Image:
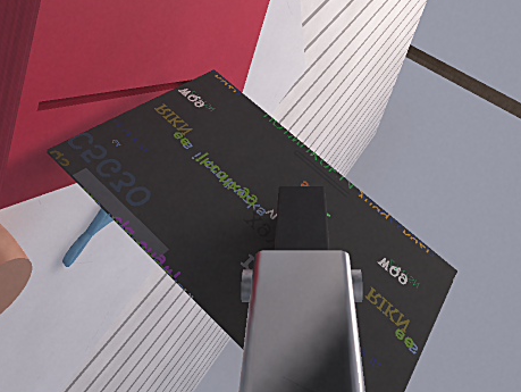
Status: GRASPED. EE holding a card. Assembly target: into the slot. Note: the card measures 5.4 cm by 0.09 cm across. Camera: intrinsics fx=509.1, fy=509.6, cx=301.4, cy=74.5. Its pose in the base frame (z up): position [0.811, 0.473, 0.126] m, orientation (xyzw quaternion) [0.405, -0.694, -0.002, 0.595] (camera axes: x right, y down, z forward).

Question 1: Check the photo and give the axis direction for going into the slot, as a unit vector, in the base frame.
[-0.11, 0.11, -0.99]
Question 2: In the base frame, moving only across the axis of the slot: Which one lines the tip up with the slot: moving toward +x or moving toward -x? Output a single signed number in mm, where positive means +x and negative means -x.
+0.8
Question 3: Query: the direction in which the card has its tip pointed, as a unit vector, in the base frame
[0.09, -0.09, -0.99]
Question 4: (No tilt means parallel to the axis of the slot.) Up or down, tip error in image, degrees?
Up 15°
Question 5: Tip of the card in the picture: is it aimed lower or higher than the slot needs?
higher
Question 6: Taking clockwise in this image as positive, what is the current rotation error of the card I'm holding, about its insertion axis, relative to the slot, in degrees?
-18°
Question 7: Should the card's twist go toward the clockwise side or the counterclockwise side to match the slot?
clockwise
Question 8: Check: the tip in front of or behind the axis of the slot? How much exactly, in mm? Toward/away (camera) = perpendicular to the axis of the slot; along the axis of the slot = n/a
0.5 mm behind
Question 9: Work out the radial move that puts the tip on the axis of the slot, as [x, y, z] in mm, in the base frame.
[0.8, -0.8, -0.2]
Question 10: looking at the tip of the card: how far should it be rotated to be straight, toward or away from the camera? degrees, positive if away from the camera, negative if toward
+6°
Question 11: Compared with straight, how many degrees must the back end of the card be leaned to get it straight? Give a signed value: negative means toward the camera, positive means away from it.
-6°
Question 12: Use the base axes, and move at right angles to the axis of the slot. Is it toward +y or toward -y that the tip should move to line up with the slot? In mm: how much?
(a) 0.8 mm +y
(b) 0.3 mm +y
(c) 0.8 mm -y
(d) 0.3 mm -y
c
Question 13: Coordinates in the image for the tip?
(143, 103)
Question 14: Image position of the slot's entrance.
(129, 92)
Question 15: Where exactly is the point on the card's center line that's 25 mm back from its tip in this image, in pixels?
(214, 167)
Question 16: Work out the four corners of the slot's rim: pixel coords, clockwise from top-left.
(40, 101), (191, 79), (189, 86), (38, 111)
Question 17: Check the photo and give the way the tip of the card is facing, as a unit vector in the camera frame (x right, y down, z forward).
[-0.76, -0.60, 0.26]
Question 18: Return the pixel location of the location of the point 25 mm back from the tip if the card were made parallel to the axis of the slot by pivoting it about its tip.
(225, 142)
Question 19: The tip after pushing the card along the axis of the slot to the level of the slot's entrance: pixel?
(128, 96)
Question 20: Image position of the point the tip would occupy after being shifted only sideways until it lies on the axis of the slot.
(144, 99)
